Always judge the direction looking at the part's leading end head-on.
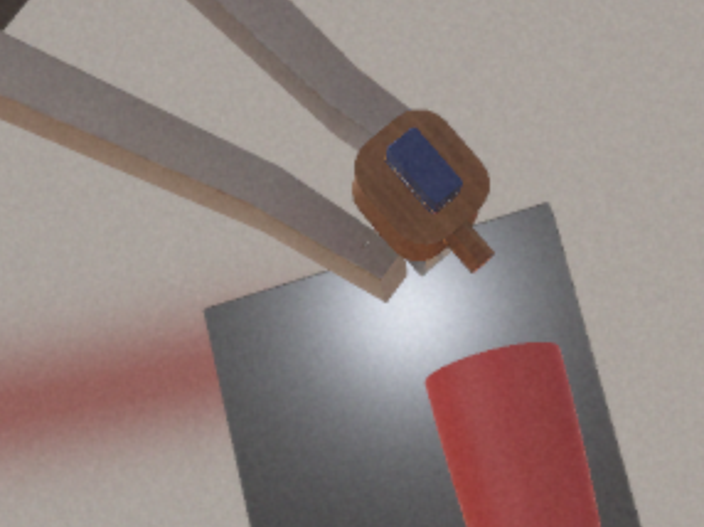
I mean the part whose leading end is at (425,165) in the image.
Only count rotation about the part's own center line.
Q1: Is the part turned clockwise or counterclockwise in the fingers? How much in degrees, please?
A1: Clockwise, 13°

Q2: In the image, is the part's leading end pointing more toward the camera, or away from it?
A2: Toward

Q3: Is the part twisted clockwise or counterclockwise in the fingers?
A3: Clockwise
